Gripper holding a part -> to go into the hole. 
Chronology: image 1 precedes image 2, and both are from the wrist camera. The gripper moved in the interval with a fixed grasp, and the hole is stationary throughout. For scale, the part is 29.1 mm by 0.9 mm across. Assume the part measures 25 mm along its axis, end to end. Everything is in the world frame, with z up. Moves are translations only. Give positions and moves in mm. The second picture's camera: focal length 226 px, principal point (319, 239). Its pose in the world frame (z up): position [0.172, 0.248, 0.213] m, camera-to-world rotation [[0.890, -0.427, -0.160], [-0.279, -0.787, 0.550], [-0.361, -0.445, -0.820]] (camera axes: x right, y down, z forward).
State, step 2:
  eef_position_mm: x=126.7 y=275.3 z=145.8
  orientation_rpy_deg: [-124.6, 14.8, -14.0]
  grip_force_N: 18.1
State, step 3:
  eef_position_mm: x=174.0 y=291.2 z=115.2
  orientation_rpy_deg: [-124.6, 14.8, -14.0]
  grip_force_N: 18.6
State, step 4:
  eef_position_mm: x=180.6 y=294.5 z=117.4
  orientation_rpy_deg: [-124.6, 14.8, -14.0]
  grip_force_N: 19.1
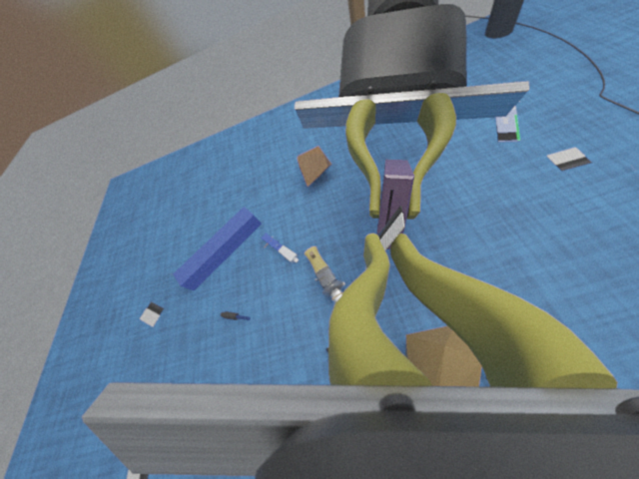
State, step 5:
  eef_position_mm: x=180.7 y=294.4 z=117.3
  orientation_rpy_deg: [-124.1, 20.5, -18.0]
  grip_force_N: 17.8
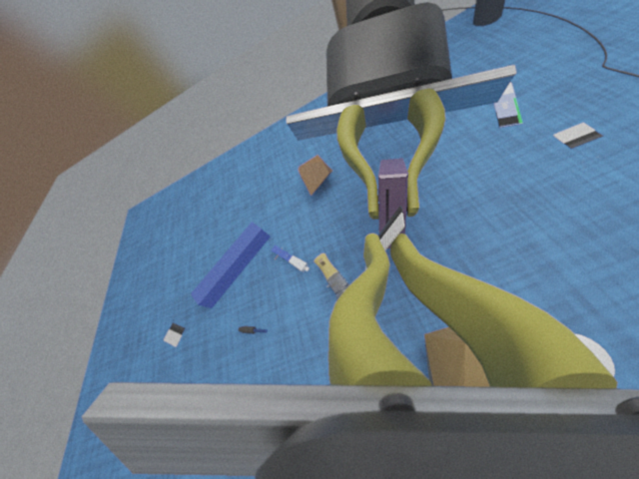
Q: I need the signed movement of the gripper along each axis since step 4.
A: x=0.1 y=-0.1 z=-0.1
